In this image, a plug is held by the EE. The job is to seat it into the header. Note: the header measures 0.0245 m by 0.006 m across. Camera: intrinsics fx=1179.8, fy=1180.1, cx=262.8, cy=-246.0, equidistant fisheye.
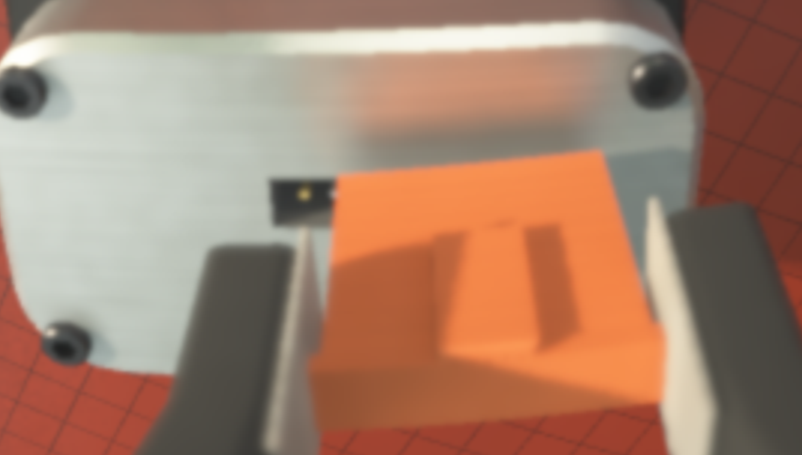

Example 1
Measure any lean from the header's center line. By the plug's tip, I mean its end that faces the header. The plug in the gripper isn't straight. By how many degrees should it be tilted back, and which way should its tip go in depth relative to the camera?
2.0°, tip toward the camera

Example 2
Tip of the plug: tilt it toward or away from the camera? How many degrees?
Toward, 2.0°

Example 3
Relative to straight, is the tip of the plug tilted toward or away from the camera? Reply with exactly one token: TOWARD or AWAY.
AWAY

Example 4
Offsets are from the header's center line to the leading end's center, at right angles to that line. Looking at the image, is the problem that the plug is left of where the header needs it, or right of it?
It's right of it.

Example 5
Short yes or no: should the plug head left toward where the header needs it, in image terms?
Yes

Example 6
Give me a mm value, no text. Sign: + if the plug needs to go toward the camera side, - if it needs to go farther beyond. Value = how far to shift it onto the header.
-4.2

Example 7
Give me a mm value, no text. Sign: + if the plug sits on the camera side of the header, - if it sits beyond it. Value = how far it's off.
4.2

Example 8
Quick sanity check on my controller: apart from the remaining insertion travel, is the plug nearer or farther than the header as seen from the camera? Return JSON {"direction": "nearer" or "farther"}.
{"direction": "nearer"}

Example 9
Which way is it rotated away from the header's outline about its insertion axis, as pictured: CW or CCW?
CCW

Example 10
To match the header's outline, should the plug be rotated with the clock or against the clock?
with

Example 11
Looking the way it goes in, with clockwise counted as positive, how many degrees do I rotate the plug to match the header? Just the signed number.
+3.6
